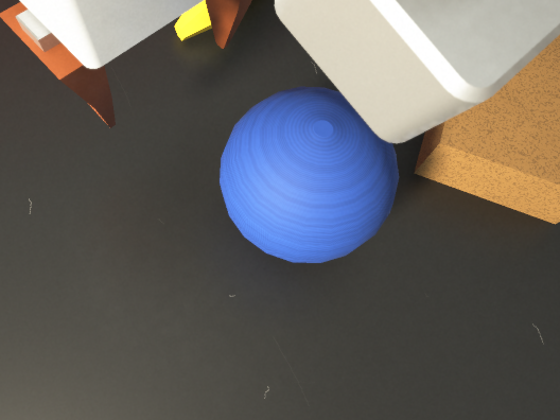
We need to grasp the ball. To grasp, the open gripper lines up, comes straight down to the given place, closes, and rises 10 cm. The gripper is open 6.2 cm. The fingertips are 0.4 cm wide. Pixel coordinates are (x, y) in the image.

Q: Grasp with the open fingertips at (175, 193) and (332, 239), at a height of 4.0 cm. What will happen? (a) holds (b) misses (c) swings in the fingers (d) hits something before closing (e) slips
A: d
